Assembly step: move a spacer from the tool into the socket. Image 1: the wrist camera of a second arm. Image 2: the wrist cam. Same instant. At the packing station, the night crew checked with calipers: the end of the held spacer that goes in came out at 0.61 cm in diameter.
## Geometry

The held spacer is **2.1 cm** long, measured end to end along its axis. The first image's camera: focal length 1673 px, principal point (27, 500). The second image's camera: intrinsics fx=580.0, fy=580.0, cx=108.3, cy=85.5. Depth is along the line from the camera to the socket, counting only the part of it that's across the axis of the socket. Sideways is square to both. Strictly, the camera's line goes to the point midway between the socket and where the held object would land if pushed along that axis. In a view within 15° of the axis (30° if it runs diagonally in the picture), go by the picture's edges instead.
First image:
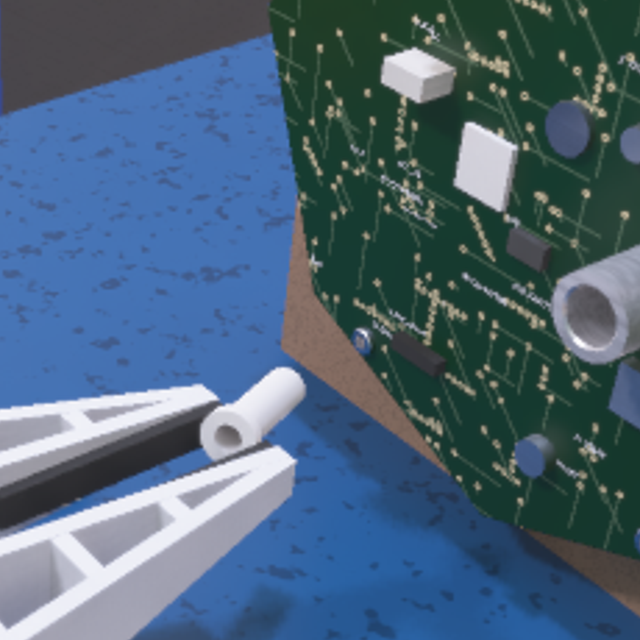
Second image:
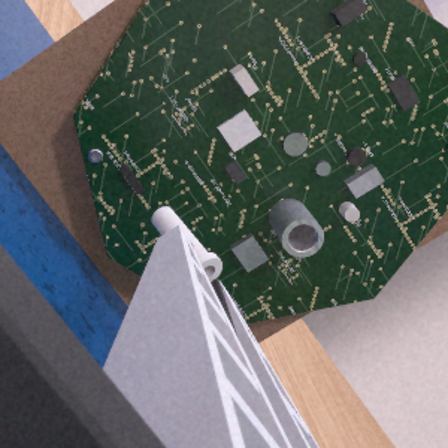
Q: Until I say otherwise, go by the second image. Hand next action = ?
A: Tilt the spacer's rear end 16° left and 25° towards the camera, pivoting on its leading end. Shift the spacer 31.6 mm right and 31.3 mm away from the camera. Then push it straight in.
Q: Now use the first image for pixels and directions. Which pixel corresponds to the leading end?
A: (285, 387)
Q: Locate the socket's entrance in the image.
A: (589, 317)
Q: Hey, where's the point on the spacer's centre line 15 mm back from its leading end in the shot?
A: (244, 424)
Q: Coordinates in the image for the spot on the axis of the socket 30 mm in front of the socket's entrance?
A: (409, 394)
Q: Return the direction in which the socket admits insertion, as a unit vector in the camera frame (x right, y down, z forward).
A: [0.84, -0.35, 0.41]
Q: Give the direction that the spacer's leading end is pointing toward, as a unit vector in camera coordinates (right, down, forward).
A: [0.49, -0.39, 0.78]
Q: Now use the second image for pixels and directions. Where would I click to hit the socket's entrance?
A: (303, 238)
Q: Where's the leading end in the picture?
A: (162, 216)
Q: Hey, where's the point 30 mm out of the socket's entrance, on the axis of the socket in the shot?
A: (344, 299)
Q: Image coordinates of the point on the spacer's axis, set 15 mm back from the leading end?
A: (193, 255)
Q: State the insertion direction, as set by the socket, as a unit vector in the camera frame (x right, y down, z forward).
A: [0.00, -0.22, 0.98]
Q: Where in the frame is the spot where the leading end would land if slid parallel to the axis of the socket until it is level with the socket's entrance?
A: (156, 191)
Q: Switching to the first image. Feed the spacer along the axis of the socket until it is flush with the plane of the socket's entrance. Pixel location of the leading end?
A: (369, 353)
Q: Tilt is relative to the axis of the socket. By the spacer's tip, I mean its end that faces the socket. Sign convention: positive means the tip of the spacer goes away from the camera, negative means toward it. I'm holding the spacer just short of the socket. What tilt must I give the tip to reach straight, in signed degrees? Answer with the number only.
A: -28
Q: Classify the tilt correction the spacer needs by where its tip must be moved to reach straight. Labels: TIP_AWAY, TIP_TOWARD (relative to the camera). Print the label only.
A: TIP_TOWARD
